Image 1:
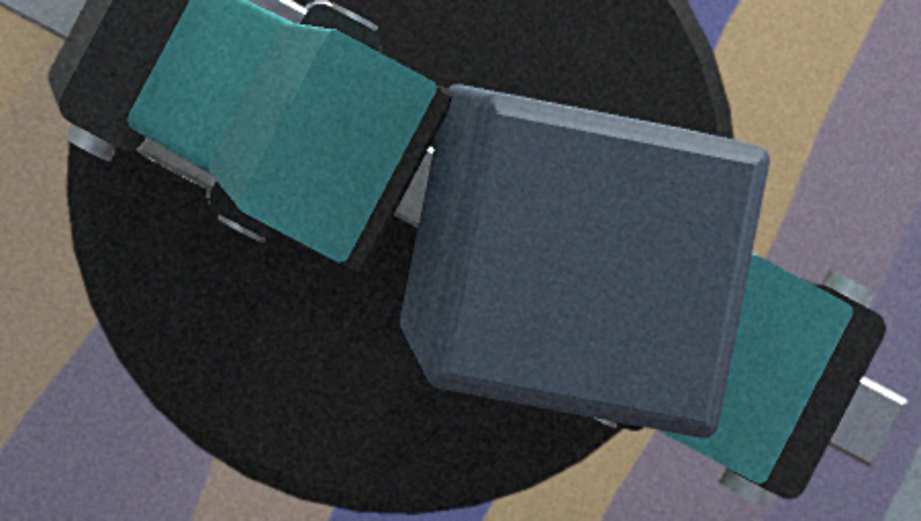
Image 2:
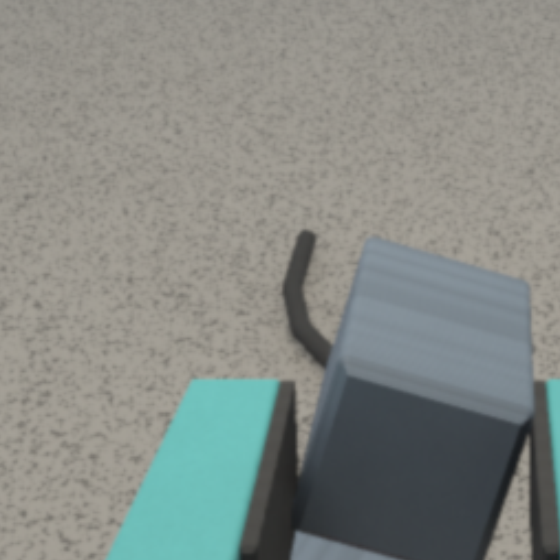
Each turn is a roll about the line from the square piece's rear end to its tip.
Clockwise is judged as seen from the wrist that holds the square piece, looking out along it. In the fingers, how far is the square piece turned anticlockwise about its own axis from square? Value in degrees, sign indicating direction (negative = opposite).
-17
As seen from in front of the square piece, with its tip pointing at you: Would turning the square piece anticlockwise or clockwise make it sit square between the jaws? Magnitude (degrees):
Clockwise, 17°
